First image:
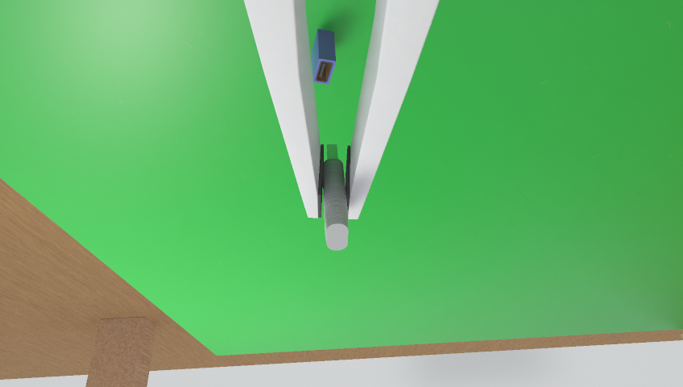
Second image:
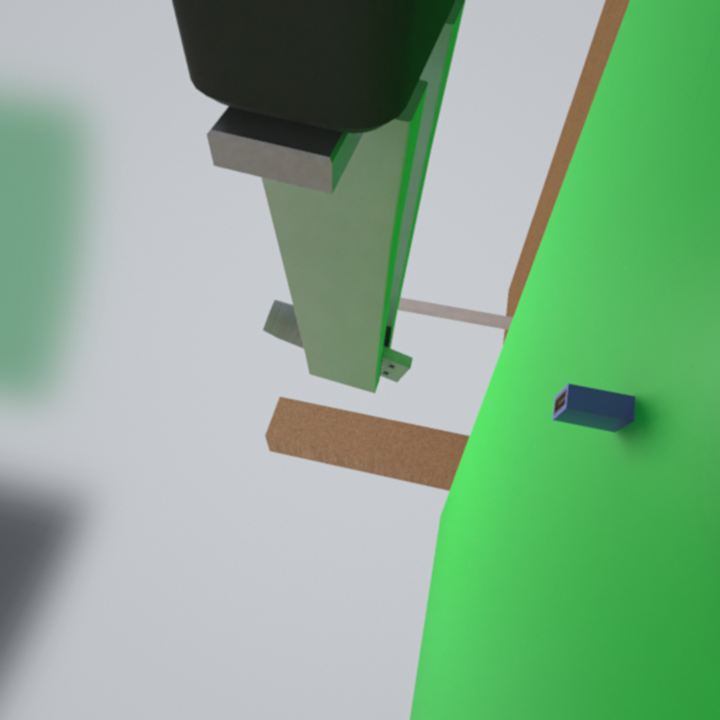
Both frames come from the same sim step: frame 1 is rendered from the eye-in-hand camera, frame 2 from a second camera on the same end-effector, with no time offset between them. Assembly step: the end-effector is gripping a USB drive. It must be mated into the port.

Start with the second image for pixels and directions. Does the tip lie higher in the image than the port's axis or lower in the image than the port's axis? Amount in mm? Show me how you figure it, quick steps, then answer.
Tip at (405, 370), port at (560, 402)
Gap along the axis ≈ 53.8 mm
Pushed straight in, it lands at (563, 401)
Its miss has a component of 1.7 px up in the image
Scale that way ≈ 2.96 px/mm
Offset = 1.7 / 2.96 = 0.6 mm
Answer: 0.6 mm higher

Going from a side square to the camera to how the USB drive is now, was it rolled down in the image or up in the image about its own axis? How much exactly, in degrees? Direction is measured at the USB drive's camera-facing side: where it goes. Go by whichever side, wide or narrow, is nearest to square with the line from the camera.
33° up

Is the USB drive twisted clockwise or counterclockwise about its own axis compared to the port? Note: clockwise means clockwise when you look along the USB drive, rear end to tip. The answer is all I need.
Counterclockwise

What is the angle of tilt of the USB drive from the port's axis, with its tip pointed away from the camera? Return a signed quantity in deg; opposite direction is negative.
17

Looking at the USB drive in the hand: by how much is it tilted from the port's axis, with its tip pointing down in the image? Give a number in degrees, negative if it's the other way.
11

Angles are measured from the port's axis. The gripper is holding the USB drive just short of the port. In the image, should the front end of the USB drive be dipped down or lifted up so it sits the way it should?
up

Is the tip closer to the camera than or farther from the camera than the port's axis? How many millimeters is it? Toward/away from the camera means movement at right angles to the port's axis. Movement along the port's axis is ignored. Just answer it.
3.8 mm closer
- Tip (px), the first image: (331, 155)
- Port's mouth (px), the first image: (323, 71)
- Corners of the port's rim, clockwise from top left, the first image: (321, 62), (331, 63), (325, 81), (316, 79)
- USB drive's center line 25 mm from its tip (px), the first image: (334, 191)
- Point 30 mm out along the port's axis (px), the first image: (326, 118)
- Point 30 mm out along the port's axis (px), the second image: (472, 385)
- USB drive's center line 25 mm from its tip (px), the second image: (338, 343)
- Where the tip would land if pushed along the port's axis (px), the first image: (327, 66)

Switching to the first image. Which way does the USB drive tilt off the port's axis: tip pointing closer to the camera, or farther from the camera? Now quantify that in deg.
20° farther
